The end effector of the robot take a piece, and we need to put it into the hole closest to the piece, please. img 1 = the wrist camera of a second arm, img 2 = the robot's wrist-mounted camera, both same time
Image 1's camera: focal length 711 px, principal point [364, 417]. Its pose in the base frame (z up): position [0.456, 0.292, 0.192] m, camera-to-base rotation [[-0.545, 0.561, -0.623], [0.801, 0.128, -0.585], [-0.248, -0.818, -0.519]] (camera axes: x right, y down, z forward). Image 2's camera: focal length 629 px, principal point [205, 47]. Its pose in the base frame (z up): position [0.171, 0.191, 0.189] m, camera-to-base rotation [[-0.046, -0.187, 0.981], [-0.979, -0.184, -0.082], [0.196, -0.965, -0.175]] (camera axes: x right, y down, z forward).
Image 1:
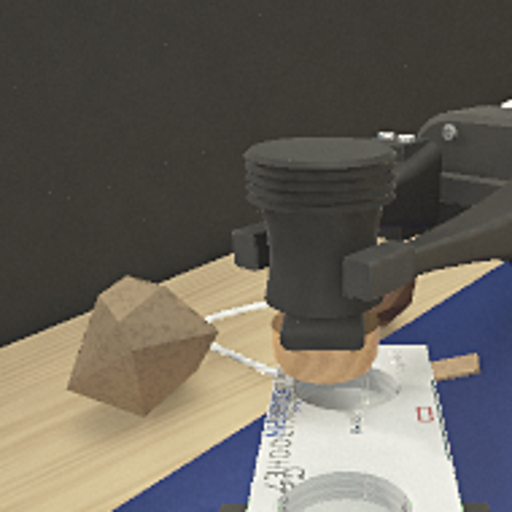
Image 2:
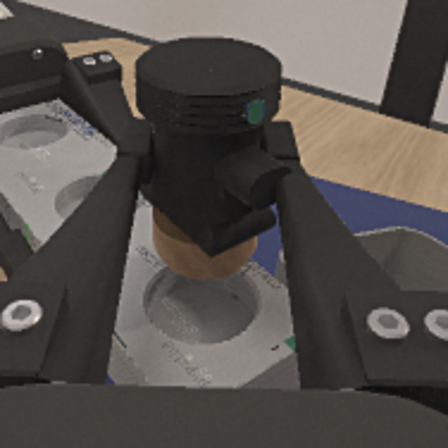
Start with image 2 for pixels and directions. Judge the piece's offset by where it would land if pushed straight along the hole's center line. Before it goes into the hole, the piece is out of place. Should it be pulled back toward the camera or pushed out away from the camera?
Pulled back

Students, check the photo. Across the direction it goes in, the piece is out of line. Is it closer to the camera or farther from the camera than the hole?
Farther

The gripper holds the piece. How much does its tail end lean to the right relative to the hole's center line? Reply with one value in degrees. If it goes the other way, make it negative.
0

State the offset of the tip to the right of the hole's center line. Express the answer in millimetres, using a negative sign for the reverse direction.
1
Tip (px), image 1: [326, 362]
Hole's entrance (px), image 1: [346, 383]
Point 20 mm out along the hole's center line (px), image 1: [345, 319]
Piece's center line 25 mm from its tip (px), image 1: [323, 275]
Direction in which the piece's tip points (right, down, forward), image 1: [0.00, 0.87, 0.50]
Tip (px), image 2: [204, 248]
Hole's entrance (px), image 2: [202, 297]
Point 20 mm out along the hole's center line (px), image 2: [203, 236]
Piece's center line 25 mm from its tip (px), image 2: [206, 169]
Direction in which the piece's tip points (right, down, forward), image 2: [-0.02, 0.93, 0.35]
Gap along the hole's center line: 10 mm
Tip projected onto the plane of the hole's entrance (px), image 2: [204, 276]
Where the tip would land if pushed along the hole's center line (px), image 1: [327, 394]

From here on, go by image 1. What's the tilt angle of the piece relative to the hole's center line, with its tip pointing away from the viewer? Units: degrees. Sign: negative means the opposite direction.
0

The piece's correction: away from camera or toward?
Away from the camera.

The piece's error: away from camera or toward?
Toward the camera.
